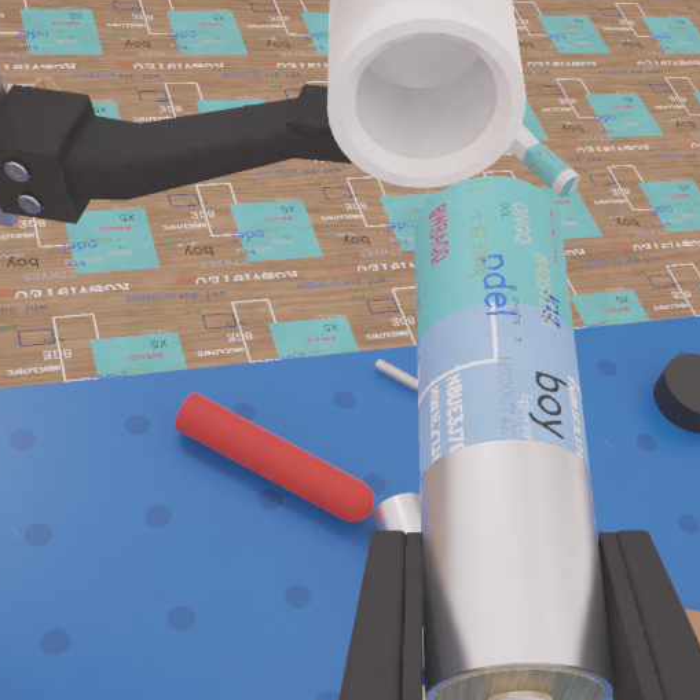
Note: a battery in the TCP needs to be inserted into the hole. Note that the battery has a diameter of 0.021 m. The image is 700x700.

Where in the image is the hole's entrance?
(426, 109)

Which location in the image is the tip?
(487, 229)

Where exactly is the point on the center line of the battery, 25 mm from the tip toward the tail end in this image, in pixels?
(496, 370)

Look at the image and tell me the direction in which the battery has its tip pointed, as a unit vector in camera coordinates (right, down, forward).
[-0.01, -0.87, 0.49]

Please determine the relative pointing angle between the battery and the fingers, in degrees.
30

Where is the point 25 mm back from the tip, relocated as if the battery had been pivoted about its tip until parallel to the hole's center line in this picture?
(501, 363)

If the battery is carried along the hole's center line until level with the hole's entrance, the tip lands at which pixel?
(477, 134)

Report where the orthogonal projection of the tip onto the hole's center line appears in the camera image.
(432, 205)

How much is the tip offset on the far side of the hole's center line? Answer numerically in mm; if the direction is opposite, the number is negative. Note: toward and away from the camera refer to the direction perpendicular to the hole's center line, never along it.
5.5

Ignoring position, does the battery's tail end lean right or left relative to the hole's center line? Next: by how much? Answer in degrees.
1° left

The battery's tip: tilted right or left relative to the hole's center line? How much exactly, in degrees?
1° right

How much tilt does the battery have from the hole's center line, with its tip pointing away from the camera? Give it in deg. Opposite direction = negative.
-3

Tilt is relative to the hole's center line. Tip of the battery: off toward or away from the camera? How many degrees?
Toward, 3°
